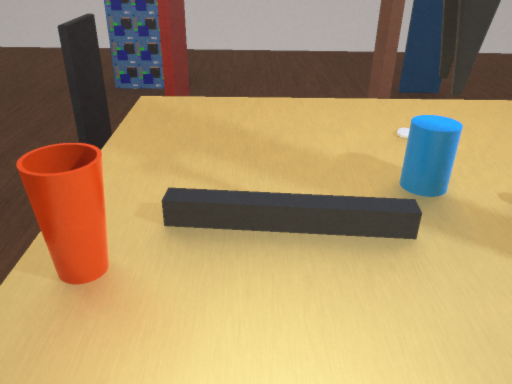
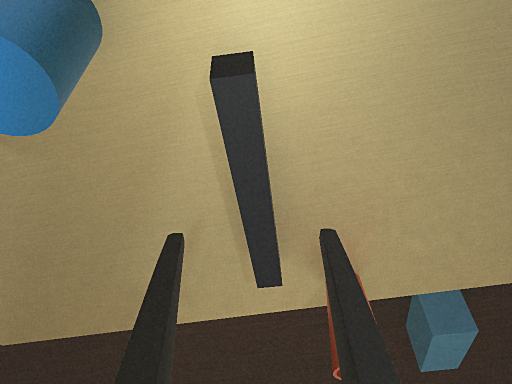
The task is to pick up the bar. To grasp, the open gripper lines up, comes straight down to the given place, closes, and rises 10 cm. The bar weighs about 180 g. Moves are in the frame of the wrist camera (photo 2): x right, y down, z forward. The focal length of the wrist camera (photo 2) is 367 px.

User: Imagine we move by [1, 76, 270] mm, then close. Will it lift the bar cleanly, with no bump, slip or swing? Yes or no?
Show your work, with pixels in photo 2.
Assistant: Open fingertips: [233, 275] and [278, 274]
Their height above the table: 16 mm
Way in: a finger hits the bar at [282, 283].
Answer: No

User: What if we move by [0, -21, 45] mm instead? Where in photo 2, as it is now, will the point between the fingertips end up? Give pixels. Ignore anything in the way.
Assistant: [253, 182]

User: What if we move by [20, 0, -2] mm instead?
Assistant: [307, 236]
